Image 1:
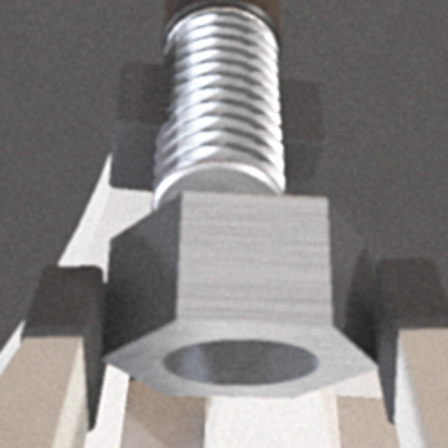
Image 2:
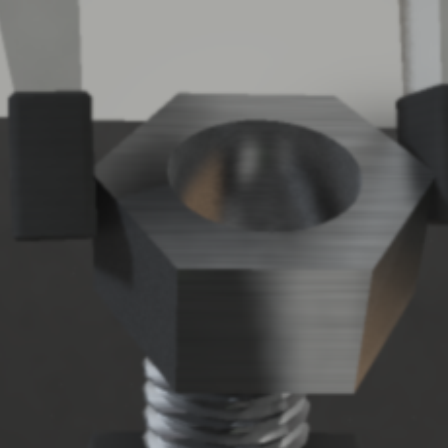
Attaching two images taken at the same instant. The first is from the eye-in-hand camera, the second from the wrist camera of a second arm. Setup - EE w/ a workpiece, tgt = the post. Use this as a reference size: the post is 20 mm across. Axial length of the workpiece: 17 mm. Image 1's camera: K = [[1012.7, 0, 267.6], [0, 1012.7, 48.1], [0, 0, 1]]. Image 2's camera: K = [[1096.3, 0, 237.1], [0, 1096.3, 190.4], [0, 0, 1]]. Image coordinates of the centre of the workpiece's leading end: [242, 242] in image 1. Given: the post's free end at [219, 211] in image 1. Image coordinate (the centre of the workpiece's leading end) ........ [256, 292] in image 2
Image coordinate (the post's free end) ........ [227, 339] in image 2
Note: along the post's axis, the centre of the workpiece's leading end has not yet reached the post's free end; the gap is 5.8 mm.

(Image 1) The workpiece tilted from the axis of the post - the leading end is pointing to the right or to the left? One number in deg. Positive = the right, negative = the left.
+1
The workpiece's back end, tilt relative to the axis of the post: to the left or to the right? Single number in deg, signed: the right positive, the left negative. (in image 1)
-1
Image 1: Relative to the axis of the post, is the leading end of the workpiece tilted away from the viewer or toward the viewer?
Toward
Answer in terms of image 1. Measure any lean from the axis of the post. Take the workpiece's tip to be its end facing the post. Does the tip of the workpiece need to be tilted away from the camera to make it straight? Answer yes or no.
yes
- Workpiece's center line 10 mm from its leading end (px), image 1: [241, 312]
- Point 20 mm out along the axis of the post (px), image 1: [217, 327]
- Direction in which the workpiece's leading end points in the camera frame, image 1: [-0.01, -0.83, 0.56]
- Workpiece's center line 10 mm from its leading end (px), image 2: [261, 224]
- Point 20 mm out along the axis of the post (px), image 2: [228, 175]
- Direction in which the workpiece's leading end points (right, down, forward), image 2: [-0.04, 0.81, 0.59]
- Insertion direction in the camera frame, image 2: [-0.01, 0.95, 0.31]
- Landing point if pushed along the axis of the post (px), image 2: [255, 338]
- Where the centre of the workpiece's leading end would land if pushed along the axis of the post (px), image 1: [242, 212]
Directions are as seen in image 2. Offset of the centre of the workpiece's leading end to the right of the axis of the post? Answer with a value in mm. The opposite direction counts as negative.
+3.3
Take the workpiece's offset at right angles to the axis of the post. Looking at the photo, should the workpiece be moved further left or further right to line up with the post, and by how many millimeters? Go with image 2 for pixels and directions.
Further left, 3.3 mm
